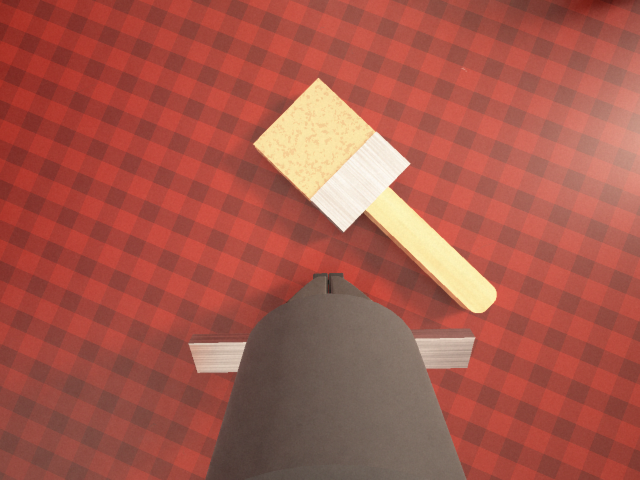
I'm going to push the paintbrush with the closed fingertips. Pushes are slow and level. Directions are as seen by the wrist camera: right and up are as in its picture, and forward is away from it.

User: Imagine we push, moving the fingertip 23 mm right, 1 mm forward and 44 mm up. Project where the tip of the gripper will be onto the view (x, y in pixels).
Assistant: (369, 200)

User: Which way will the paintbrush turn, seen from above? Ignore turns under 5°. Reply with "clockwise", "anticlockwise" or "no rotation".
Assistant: no rotation

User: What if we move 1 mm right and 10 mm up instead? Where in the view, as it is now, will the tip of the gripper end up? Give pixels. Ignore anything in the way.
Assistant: (329, 259)

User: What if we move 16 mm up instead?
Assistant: (328, 249)

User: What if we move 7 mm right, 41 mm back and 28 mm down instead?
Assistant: (348, 355)

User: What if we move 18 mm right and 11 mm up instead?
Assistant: (359, 259)

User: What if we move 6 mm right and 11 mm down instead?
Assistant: (339, 297)
